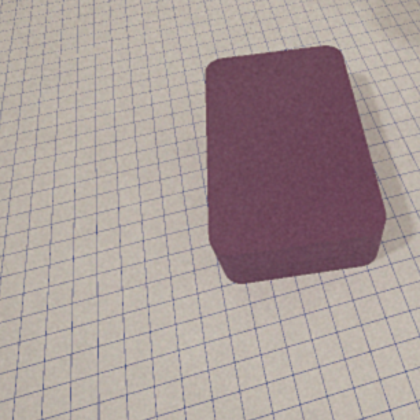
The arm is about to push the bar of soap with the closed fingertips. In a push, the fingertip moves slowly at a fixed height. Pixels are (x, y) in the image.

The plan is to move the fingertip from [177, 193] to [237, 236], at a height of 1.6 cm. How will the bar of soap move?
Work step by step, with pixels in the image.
In the image, it goes mostly right.
The center of mass is at [287, 154]. Projected to the push's height, it's at [286, 150].
The push's line passes below the center of mass.
Pushing right, below the center of mass, turns it counterclockwise.
Answer: It slides, and turns counterclockwise by about 15° (seen from above).
